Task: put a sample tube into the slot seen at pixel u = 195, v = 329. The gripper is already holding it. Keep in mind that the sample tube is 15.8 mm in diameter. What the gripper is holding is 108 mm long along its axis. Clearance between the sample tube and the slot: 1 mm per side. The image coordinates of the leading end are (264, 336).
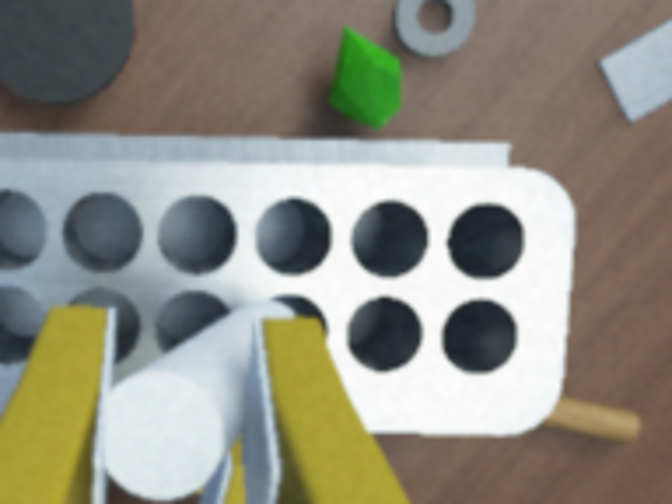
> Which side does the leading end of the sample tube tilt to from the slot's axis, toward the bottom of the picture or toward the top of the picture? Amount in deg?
Down, 1 deg
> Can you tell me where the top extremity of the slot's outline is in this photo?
(195, 289)
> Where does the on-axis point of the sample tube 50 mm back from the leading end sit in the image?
(229, 369)
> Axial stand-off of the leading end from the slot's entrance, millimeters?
Unclear when looking along the axis: about 4 to 30 mm. A look from the side would settle it.
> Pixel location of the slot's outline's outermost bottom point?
(194, 369)
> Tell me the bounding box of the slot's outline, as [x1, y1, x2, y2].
[155, 290, 235, 369]
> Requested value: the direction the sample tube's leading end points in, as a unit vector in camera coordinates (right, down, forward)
[0.23, -0.13, 0.96]
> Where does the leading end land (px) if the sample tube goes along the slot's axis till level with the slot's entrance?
(260, 331)
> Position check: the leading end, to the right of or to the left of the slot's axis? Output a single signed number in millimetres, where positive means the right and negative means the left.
14.3
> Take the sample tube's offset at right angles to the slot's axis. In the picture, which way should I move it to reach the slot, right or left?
left
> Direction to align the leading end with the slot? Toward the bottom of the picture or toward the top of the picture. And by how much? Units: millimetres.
Up, 0.3 mm
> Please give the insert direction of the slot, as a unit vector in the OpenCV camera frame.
[0.02, -0.15, 0.99]
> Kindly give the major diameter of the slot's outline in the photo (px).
81 px
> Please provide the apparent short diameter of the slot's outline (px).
79 px
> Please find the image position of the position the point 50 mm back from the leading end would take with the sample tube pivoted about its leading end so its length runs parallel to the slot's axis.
(293, 374)
